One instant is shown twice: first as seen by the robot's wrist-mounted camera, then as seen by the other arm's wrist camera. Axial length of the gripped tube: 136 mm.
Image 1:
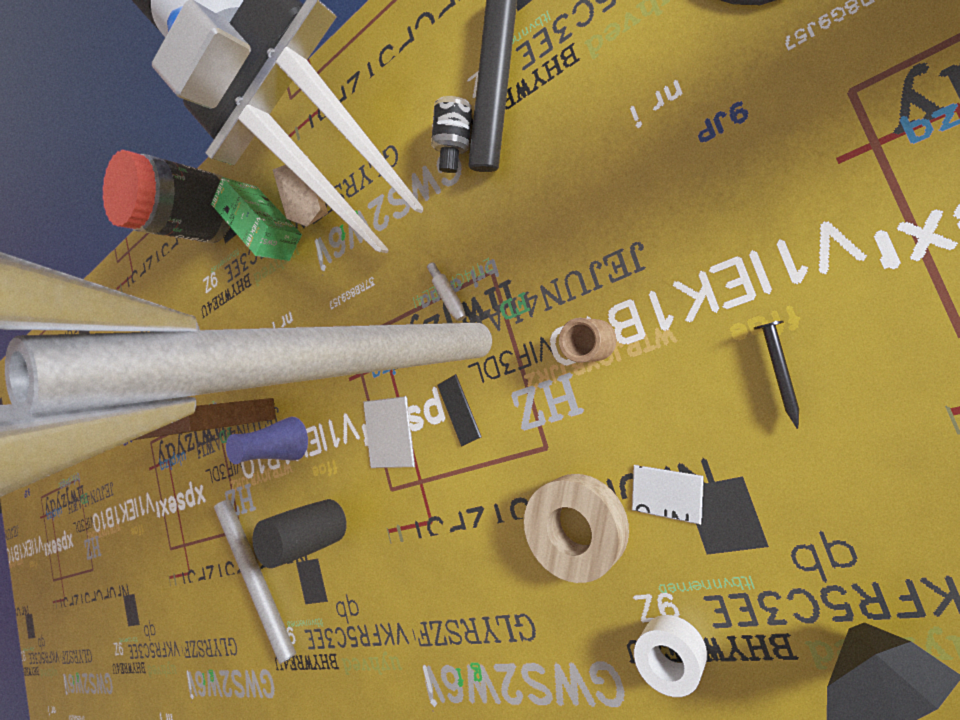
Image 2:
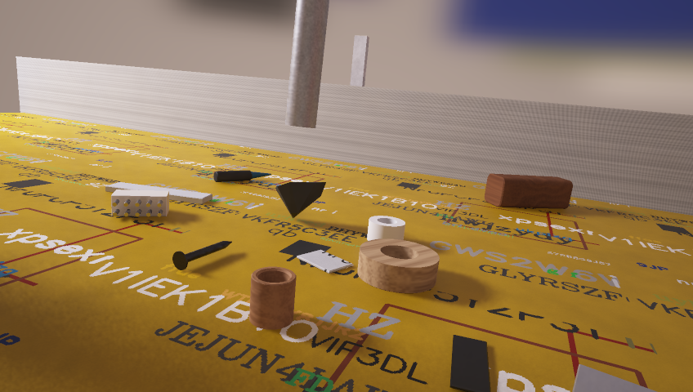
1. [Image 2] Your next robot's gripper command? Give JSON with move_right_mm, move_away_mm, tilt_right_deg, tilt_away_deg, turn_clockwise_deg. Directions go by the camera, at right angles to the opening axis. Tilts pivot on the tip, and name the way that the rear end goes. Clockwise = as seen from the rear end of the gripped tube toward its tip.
{"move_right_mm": -7.7, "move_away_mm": 8.2, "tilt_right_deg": -2, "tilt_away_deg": -2, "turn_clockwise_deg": 0}
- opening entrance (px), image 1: (579,340)
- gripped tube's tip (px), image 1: (476,340)
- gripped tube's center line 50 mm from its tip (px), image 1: (385,347)
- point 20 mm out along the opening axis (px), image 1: (562,339)
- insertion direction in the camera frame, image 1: [0.54, -0.02, 0.84]
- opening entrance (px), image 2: (273,275)
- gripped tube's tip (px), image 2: (300,126)
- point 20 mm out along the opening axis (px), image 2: (276,236)
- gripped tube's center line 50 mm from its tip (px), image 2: (312,4)
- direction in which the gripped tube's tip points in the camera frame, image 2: [-0.12, 0.97, 0.19]
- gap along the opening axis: 73.4 mm
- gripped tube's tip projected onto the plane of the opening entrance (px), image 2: (289,282)
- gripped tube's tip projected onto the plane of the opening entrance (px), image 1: (557,340)
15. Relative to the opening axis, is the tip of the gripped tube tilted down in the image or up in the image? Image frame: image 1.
up
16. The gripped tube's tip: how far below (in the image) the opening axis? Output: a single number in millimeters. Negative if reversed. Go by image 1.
0.5
